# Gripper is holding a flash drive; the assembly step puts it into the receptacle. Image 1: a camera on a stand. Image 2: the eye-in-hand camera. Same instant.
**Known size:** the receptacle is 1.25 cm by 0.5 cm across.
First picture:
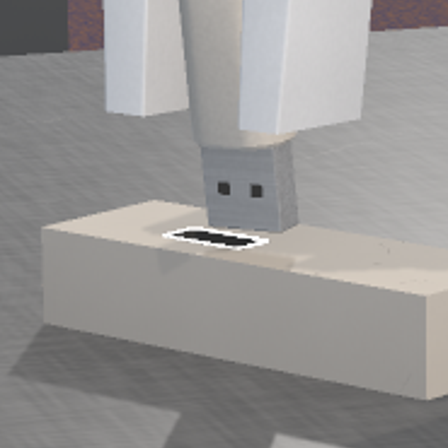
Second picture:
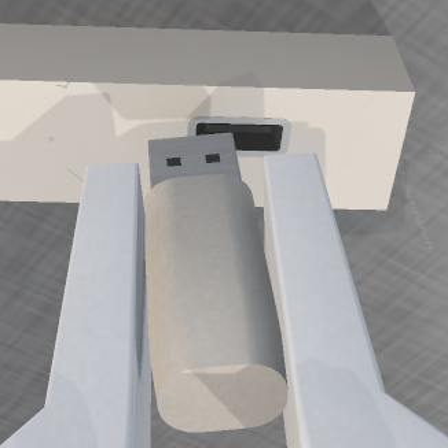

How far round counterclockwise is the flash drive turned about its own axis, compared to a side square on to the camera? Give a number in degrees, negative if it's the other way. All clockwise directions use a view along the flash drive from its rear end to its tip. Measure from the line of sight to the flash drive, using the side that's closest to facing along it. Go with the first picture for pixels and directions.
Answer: -35
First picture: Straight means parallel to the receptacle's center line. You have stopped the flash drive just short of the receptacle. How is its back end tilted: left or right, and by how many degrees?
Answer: Left, 4°
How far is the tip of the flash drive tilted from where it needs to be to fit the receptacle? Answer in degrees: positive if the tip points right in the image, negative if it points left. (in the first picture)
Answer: +4°
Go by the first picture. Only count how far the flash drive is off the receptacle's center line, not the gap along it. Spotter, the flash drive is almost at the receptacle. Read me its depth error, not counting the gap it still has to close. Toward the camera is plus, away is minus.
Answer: +4.8 mm
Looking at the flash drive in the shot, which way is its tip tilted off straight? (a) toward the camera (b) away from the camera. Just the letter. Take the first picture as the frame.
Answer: b
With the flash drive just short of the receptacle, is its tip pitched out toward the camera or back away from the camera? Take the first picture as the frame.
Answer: Back away from the camera
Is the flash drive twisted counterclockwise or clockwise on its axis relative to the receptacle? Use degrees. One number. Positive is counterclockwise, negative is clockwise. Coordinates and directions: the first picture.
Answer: 7
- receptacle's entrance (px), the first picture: (215, 238)
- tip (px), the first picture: (253, 225)
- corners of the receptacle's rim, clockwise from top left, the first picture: (168, 235), (193, 229), (262, 241), (237, 247)
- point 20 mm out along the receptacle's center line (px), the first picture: (212, 94)
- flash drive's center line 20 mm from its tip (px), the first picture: (239, 82)
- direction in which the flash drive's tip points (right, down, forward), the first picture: [0.11, 0.96, 0.25]
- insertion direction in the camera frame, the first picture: [0.03, 0.98, 0.20]
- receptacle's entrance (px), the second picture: (238, 137)
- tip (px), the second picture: (191, 148)
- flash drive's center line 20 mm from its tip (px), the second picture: (203, 247)
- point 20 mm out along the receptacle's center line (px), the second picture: (253, 243)
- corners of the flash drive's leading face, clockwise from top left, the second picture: (147, 138), (232, 131), (233, 156), (150, 164)
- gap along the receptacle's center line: 2.7 mm
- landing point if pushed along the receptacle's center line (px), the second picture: (190, 135)
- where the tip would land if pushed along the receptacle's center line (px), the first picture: (254, 245)
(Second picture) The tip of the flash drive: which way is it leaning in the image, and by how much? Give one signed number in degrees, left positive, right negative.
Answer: 2°
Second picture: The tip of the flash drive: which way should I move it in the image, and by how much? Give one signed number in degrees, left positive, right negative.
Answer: -2°
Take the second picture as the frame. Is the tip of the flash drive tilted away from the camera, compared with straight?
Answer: Yes
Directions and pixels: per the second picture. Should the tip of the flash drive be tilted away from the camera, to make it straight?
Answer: No
